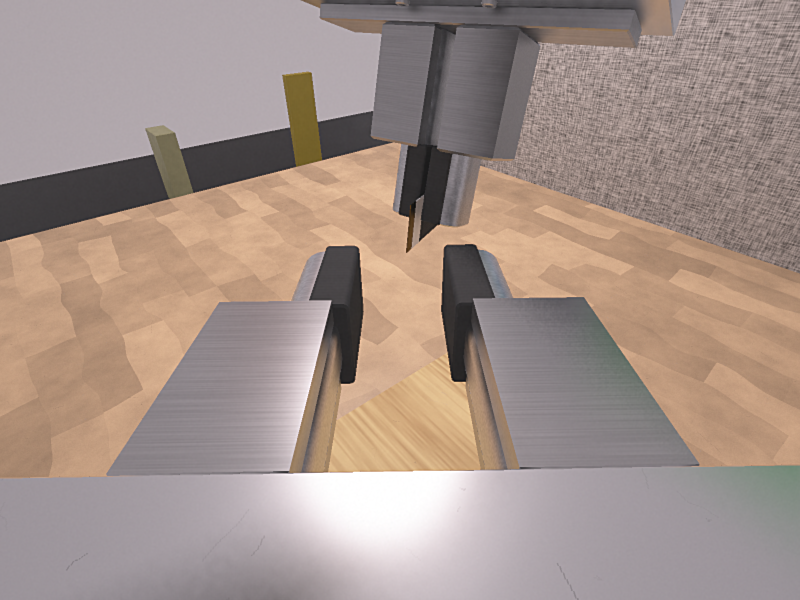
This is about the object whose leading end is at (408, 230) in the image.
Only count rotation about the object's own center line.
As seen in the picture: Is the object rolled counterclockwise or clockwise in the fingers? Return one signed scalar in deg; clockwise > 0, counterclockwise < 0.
8
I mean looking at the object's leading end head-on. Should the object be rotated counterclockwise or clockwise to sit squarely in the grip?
counterclockwise
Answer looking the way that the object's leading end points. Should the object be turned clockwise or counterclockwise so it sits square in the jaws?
clockwise
